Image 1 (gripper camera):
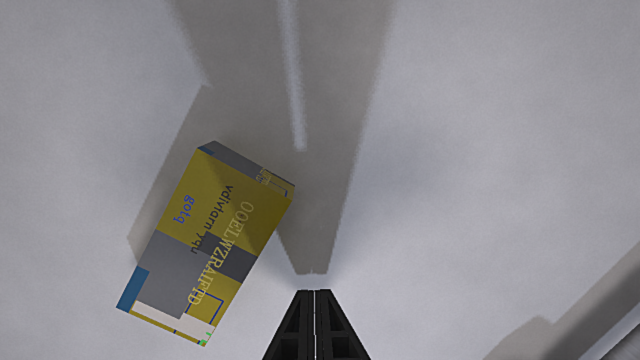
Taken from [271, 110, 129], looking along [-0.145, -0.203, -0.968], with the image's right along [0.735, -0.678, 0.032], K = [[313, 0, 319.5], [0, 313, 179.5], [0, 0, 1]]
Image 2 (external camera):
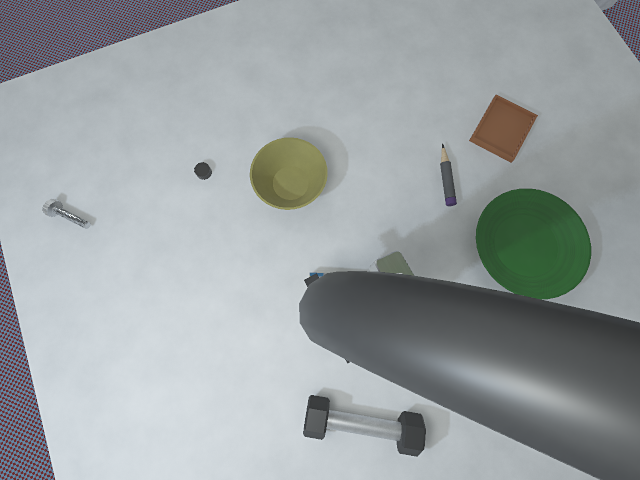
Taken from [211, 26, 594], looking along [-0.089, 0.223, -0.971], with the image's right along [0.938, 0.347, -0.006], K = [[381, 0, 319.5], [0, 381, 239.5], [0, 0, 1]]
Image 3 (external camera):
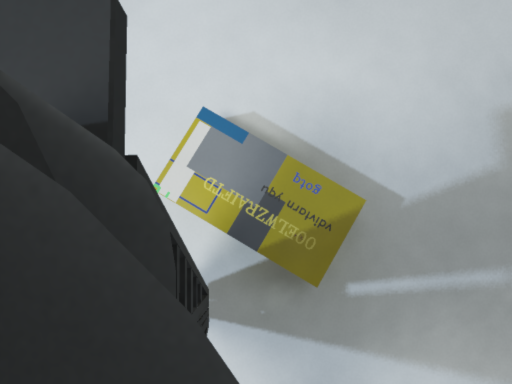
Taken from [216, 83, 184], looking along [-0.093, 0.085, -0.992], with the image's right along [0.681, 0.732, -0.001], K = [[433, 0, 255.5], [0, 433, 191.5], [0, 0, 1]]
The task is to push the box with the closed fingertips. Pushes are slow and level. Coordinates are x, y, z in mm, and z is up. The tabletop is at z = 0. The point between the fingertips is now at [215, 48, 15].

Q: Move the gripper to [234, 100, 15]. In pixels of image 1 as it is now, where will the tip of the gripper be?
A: [255, 188]

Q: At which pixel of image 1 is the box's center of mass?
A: [209, 243]

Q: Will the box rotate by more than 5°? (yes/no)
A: yes

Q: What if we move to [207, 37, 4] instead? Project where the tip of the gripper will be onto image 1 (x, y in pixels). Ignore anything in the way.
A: [318, 315]
